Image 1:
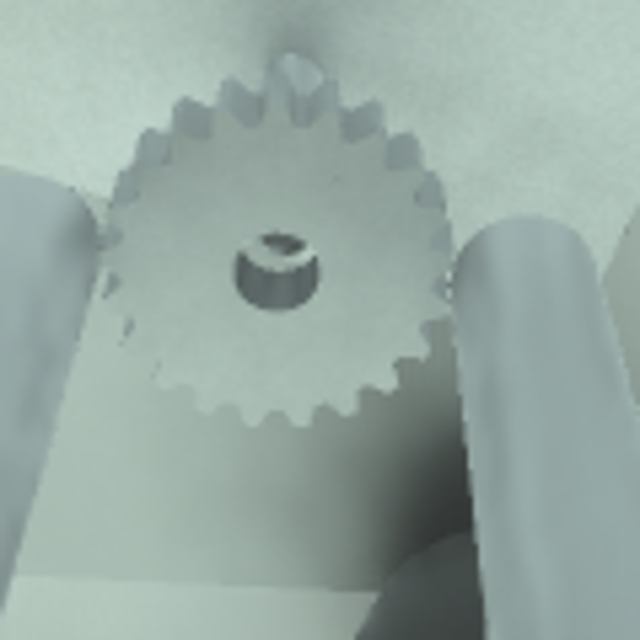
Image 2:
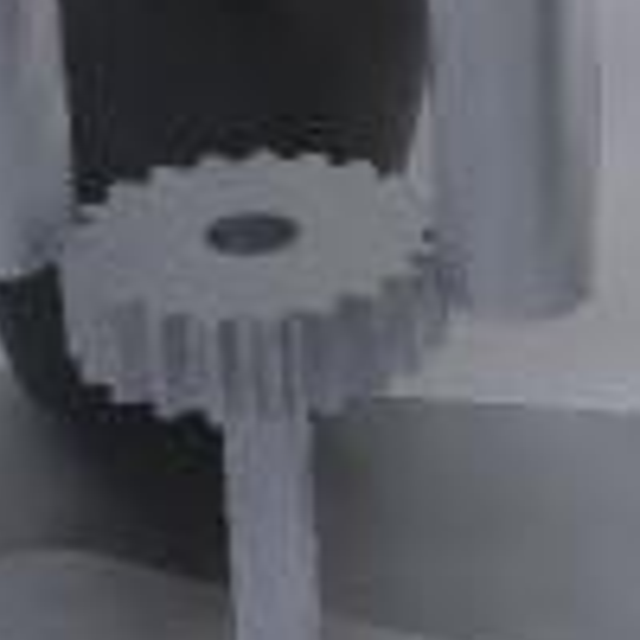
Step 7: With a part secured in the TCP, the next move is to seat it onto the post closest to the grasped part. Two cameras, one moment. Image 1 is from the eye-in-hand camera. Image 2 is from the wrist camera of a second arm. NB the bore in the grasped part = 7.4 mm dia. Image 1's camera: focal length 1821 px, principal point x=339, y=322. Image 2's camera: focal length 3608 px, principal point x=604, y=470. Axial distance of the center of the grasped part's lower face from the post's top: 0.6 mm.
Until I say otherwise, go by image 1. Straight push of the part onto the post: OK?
Yes. It's lined up and straight, so push it straight on.
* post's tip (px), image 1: x=279, y=229
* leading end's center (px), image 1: x=279, y=233
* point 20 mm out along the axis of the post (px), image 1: x=270, y=334
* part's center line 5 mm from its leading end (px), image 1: x=277, y=256
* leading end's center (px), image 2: x=259, y=330
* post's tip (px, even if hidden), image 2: x=260, y=338
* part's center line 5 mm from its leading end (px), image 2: x=255, y=274
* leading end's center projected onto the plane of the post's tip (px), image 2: x=260, y=337
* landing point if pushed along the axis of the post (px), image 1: x=279, y=230
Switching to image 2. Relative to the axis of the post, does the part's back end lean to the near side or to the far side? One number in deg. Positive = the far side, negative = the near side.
-1.6
